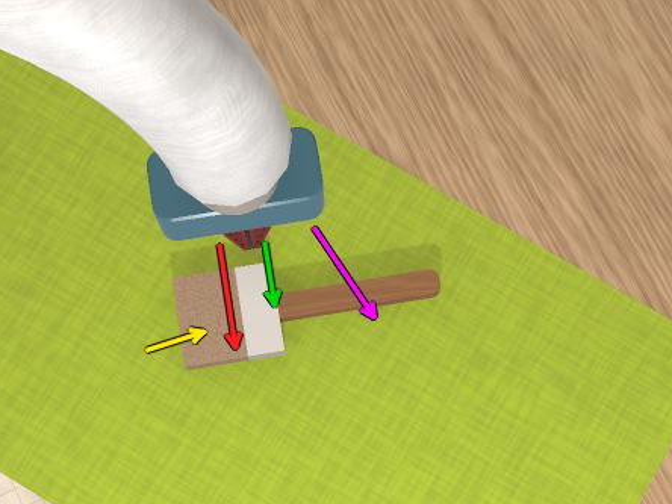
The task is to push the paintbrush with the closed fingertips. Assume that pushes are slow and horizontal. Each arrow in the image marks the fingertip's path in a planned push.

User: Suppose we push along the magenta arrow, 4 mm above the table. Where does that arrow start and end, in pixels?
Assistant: From [314, 228] to [374, 317]

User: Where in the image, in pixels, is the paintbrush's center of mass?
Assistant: [273, 308]

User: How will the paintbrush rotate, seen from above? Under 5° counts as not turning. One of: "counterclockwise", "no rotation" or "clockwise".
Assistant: clockwise
